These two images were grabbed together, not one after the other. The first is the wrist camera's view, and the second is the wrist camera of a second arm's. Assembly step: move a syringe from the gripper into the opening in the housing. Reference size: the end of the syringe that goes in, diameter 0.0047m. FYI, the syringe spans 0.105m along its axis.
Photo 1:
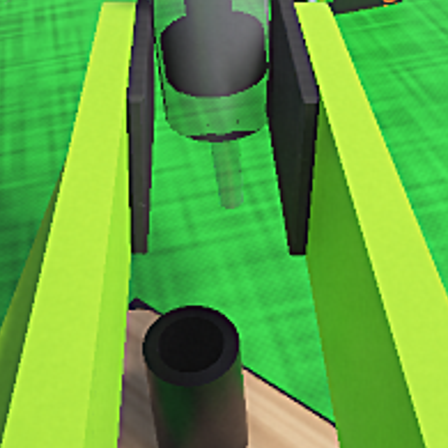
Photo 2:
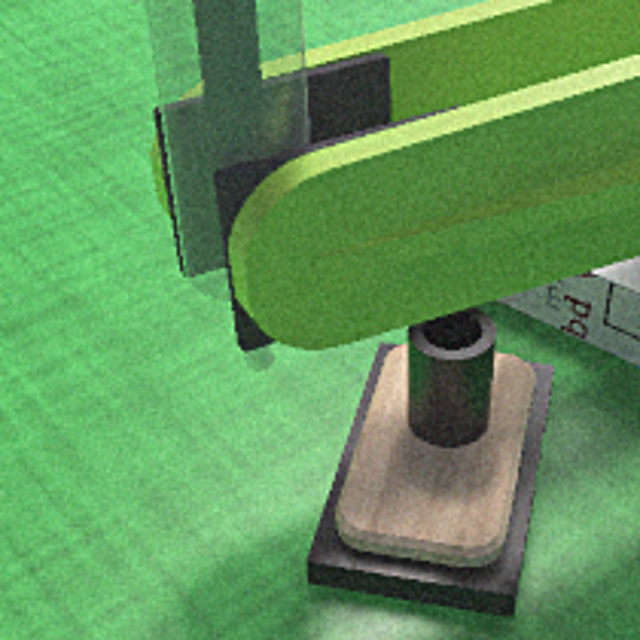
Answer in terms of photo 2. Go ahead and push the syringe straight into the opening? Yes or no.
No. Move the syringe 26.8 mm right and 5.6 mm to the far side. Then slide it straight in.
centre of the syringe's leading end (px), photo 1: (231, 201)
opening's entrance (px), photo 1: (190, 343)
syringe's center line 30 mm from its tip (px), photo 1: (211, 34)
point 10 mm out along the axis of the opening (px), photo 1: (183, 285)
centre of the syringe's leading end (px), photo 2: (260, 361)
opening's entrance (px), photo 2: (451, 330)
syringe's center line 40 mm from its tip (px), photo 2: (234, 102)
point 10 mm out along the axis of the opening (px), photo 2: (454, 273)
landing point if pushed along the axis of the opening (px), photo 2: (260, 362)
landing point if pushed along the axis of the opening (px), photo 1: (231, 201)
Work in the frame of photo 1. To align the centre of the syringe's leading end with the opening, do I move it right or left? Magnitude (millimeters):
left, 7.9 mm
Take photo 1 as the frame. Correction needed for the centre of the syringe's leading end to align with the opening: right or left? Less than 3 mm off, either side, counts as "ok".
left
